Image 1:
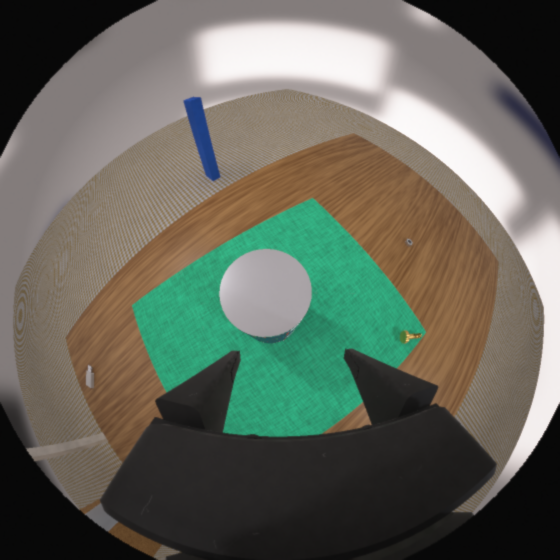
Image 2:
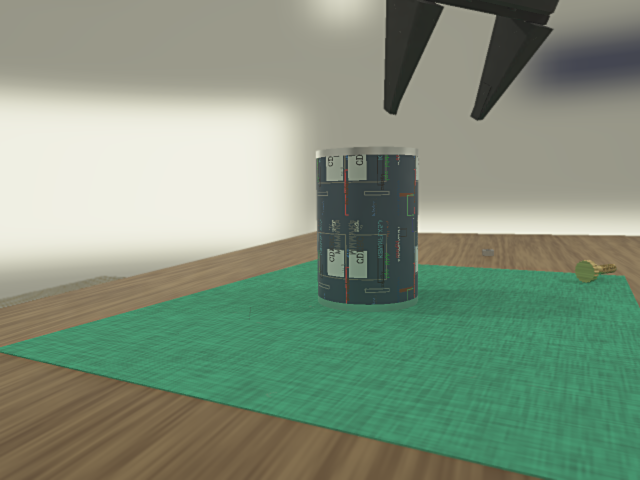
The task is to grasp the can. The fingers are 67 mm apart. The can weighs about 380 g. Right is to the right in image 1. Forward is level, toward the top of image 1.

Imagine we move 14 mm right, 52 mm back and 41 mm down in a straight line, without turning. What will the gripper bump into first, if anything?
Nothing
